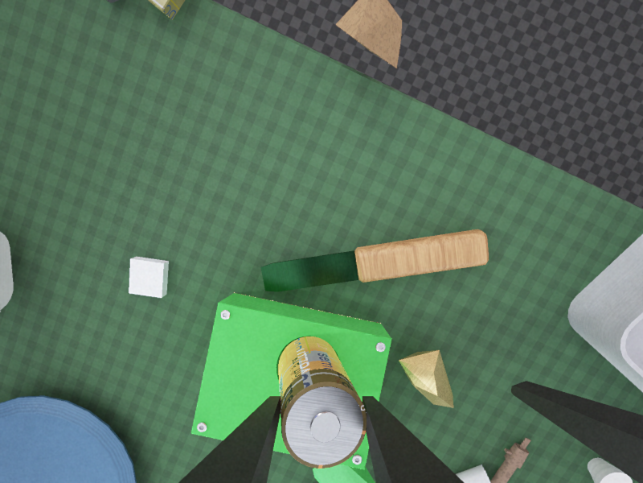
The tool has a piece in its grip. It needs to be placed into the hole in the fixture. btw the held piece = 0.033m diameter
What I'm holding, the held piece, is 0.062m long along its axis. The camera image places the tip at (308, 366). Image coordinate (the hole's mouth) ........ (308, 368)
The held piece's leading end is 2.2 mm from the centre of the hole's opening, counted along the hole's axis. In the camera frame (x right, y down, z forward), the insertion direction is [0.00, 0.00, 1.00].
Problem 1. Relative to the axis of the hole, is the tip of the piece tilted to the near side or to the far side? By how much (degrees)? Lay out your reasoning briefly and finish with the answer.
Tip at (308, 366)
50 mm back along its center line: (321, 411)
If it were straight, that would be at (303, 410)
The difference has a component of 0.0 px to the near side
At about 2.45 px/mm, that's 0.0 / 2.45 = 0.0 mm
Its tail end leans asin(0.0 / 50) = 0° that way
=> 0°
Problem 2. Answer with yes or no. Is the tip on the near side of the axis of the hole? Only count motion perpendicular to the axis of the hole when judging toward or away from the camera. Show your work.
Tip at (308, 366), hole at (308, 368)
Gap along the axis ≈ 2.2 mm
Pushed straight in, it lands at (308, 364)
Its miss has a component of 3.8 px to the near side
Scale that way ≈ 1.8 px/mm
Offset = 3.8 / 1.8 = 2.1 mm
=> yes
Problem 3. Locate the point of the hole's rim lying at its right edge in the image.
(340, 371)
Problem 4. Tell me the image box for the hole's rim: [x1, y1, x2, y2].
[276, 336, 340, 400]
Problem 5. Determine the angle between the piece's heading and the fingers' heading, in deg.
8°
